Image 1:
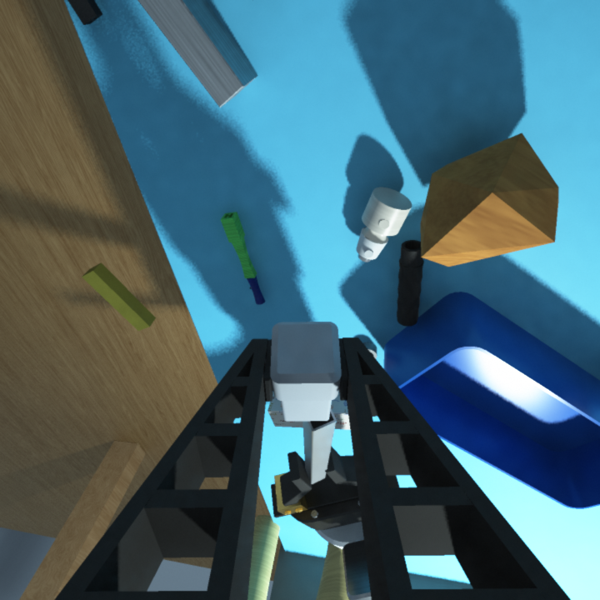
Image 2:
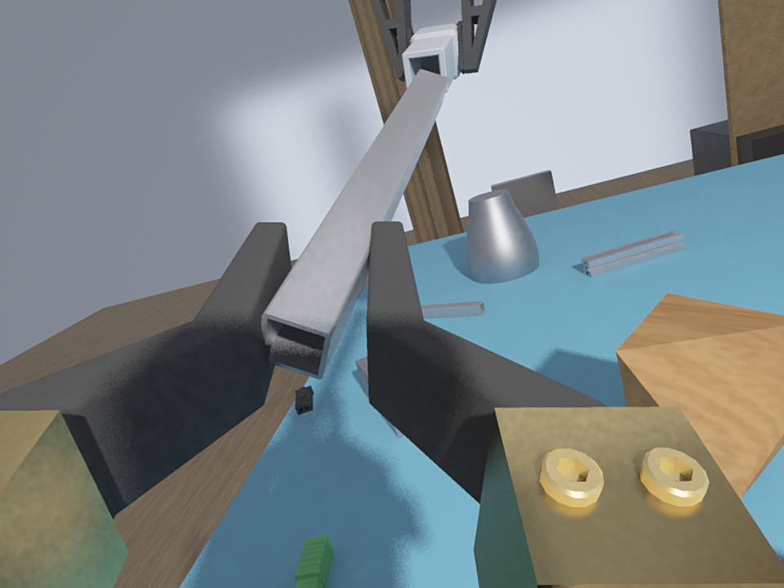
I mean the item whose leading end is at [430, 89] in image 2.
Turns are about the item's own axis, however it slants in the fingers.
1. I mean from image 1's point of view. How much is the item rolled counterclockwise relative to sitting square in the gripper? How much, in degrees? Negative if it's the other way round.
13
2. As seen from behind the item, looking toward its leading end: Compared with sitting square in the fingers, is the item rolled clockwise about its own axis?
yes
